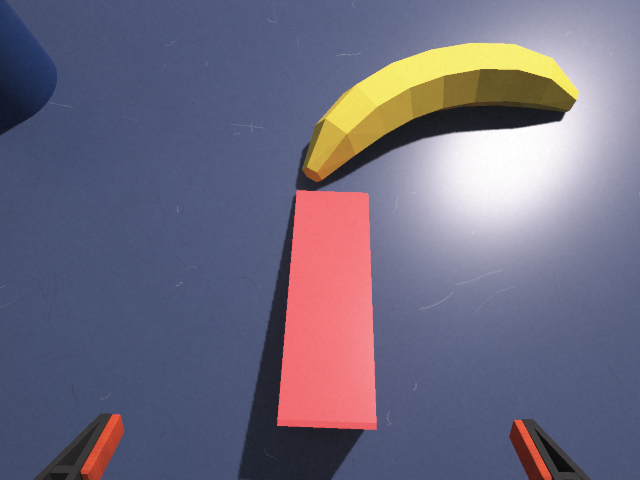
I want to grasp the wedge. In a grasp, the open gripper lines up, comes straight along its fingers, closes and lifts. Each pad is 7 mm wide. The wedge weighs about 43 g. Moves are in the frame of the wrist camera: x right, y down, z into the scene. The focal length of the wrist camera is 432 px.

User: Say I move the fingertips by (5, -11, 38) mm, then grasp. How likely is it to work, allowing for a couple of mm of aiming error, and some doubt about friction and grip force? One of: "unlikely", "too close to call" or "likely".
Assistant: likely

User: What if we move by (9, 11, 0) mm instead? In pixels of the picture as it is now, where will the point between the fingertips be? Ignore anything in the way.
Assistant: (347, 464)

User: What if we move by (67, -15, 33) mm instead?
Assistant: (504, 344)

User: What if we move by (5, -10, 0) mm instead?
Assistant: (335, 390)
